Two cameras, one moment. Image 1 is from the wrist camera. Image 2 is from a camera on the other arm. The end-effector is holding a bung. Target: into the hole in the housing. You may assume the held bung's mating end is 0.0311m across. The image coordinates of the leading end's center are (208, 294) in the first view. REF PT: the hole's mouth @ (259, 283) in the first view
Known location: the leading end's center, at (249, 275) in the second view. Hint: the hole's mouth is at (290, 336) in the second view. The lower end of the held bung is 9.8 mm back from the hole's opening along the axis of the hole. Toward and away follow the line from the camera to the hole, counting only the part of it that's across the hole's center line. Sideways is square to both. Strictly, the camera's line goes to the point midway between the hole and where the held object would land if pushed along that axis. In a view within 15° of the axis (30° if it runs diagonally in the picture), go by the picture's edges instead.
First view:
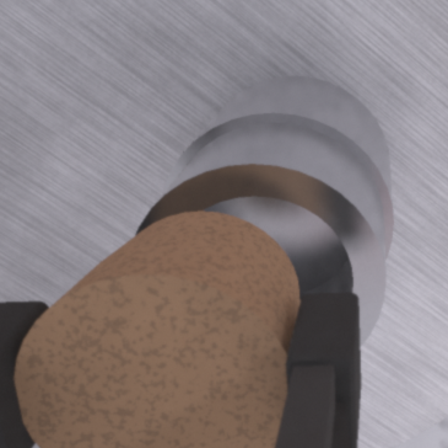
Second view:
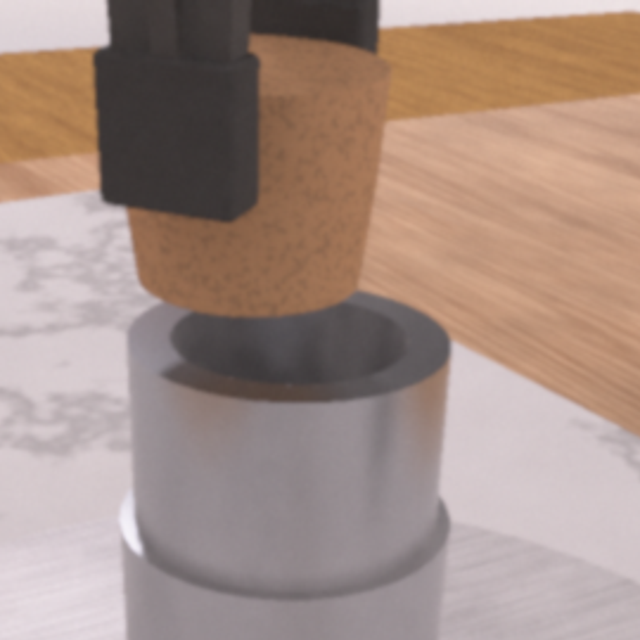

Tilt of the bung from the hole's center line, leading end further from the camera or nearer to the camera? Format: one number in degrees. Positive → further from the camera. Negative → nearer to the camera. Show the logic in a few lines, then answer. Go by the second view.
Leading end at (249, 275)
10 mm back along its center line: (249, 196)
If it were straight, that would be at (249, 196)
The difference has a component of 0.5 px nearer to the camera
At about 2.28 px/mm, that's 0.5 / 2.28 = 0.2 mm
Its rear end leans asin(0.2 / 10) = 1° that way, so its leading end points further from the camera
So: 1
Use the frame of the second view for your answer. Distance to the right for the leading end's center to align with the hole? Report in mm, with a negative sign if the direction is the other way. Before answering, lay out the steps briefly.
Leading end at (249, 275), hole at (290, 336)
Gap along the axis ≈ 9.8 mm
Pushed straight in, it lands at (248, 348)
Its miss has a component of 41.3 px to the left
Scale that way ≈ 7.61 px/mm
Offset = 41.3 / 7.61 = 5.4 mm
So: 5.4
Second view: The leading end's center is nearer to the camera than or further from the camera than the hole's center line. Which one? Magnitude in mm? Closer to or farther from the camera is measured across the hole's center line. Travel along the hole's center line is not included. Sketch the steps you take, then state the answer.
The second view: leading end at (249, 275), hole at (290, 336)
The first view: leading end at (208, 294), hole at (259, 283)
Let g be the gap along the axis, d the offset away from the second view's camera, and s the offset to the right in the second view
s ≈ -5.4 mm
In the second view it looks 7.5 mm out along the axis: 0.93 g + 0.36 d + 0.01 s = 7.5
In the first view it looks 3.6 mm out along the axis: 0.47 g - 0.58 d + 0.66 s = 3.6
Solving: g = 9.8 mm, d = -4.4 mm
So: Nearer, 4.4 mm
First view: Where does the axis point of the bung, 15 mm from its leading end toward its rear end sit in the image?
(182, 347)
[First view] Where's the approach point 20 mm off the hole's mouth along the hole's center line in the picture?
(238, 347)
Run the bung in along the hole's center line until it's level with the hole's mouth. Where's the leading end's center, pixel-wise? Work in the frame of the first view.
(221, 266)
